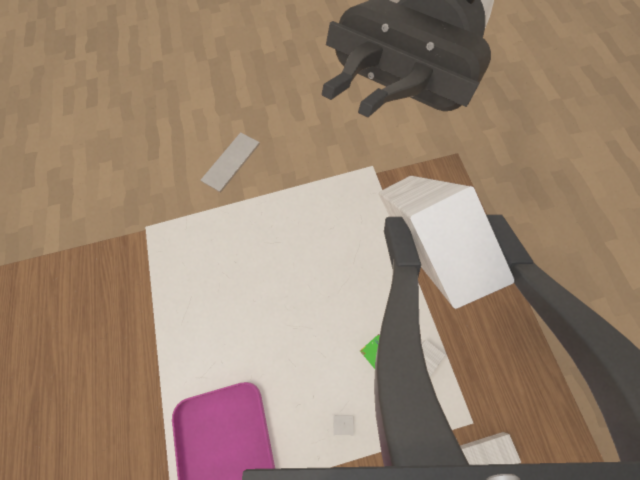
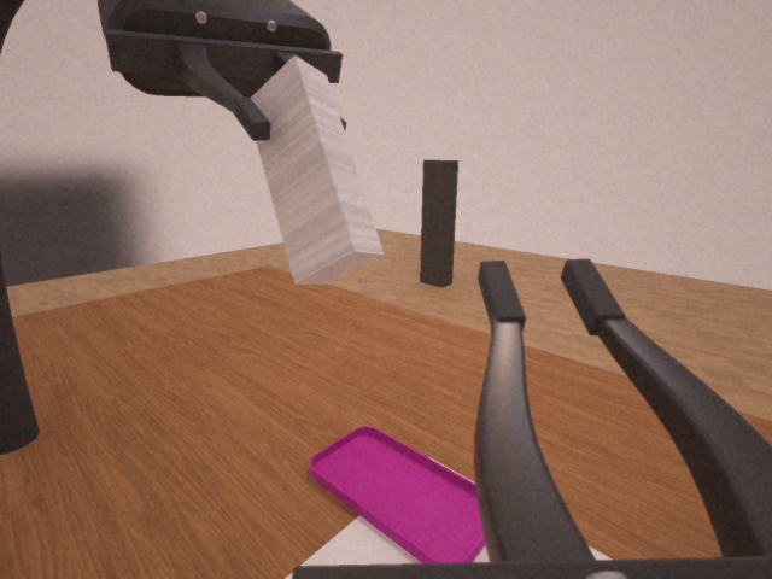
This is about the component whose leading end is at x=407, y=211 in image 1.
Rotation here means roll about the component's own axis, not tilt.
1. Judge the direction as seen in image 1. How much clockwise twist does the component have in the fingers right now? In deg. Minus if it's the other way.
-27
